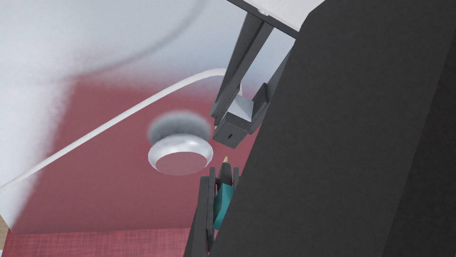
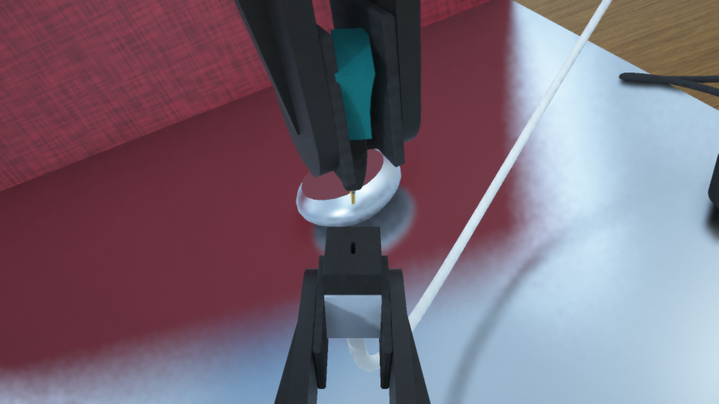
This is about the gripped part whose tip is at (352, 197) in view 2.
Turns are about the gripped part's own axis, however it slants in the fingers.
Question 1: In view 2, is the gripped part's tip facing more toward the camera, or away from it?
Away
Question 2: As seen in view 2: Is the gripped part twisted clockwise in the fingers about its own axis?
Yes
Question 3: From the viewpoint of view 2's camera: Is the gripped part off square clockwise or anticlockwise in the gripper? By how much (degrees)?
Clockwise, 21.2 degrees
